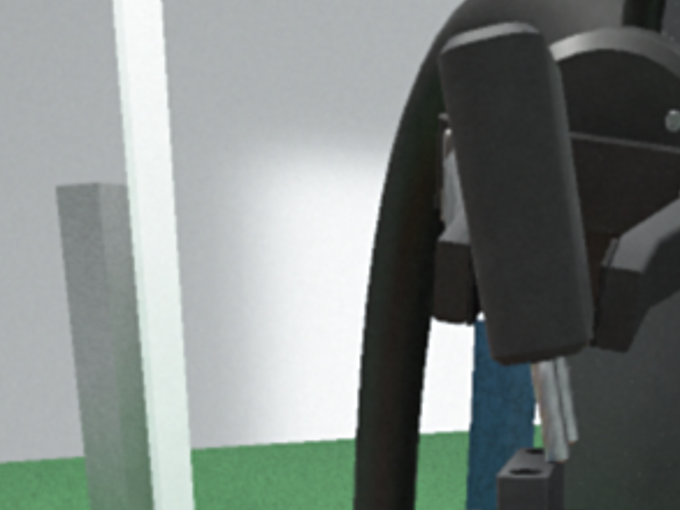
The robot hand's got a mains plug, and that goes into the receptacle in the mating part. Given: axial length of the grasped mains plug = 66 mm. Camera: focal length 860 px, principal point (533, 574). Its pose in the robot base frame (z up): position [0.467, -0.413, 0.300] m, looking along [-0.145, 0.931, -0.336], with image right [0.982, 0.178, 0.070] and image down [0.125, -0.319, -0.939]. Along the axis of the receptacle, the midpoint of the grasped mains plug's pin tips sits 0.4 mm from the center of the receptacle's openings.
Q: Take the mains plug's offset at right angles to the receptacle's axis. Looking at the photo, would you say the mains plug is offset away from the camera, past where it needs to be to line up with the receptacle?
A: Yes
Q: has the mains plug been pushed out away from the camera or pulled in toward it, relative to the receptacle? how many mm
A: pushed out away from the camera, 7.1 mm
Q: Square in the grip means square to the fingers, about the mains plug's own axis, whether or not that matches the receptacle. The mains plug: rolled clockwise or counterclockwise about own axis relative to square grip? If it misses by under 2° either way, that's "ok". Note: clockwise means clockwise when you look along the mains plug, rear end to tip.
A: ok
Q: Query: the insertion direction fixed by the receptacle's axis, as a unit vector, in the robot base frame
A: [0.07, -0.01, -1.00]
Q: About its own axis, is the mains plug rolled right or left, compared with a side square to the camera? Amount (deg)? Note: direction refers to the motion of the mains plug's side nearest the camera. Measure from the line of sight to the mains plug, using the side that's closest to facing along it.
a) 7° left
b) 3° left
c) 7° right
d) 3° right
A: a
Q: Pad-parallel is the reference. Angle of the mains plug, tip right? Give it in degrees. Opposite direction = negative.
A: 18
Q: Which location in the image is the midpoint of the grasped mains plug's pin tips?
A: (564, 451)
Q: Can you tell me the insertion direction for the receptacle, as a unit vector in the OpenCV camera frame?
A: [-0.01, 0.95, 0.32]
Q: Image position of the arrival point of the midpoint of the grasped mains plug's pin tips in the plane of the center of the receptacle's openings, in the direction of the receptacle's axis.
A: (564, 454)
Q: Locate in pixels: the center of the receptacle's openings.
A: (533, 461)
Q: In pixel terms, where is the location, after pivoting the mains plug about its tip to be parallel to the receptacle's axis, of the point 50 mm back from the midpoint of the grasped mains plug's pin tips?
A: (569, 153)
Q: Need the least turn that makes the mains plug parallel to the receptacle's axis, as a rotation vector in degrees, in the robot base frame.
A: [0, 10, 0]
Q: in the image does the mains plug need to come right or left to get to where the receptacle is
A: left
